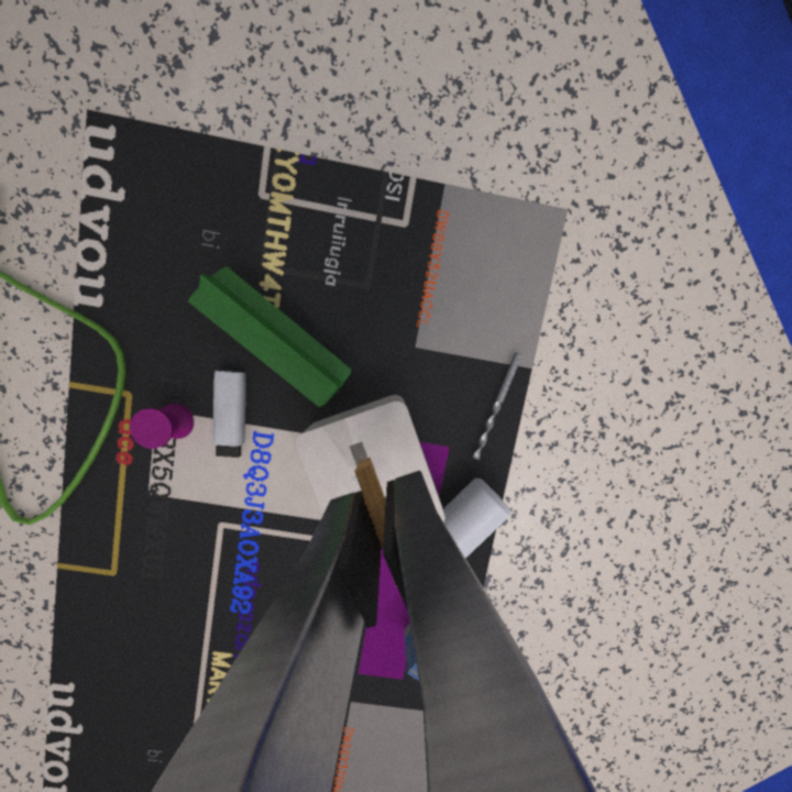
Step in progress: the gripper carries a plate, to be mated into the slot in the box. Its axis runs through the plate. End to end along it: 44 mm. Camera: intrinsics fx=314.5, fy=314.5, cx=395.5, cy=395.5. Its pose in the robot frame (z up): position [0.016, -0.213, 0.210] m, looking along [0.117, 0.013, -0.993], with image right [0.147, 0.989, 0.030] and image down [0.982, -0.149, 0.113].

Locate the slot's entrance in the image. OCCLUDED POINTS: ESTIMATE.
(367, 474)
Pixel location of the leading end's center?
(377, 495)
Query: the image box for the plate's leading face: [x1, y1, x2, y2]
[358, 456, 397, 535]
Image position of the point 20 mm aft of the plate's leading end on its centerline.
(379, 505)
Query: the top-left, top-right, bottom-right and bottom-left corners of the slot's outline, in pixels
(349, 446), (361, 441), (384, 502), (372, 506)
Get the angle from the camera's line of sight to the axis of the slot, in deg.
21
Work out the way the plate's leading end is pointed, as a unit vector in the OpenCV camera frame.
[-0.09, 0.14, 0.99]
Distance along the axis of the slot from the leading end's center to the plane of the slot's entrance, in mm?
26.1 mm
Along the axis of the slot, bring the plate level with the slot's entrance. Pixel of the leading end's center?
(379, 471)
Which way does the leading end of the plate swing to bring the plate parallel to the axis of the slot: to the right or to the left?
Right
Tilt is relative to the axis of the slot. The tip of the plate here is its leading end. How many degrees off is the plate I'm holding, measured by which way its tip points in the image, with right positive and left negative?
-2°
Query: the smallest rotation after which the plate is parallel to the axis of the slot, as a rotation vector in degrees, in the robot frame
[6, 14, 0]
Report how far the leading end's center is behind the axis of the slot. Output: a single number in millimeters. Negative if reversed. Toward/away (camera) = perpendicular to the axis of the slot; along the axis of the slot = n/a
-2.0
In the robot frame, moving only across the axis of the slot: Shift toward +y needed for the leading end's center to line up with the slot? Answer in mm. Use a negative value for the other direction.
-6.0
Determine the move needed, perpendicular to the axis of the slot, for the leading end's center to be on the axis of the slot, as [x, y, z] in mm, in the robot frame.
[0.5, -6.0, 0.0]
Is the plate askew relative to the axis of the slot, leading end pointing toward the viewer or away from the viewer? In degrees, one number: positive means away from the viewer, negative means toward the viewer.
15
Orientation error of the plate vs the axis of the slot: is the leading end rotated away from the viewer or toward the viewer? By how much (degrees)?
15 degrees away
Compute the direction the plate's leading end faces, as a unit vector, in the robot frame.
[0.24, -0.10, -0.97]
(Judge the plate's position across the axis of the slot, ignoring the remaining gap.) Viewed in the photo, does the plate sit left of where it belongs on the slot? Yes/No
No
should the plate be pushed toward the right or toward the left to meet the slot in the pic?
toward the left
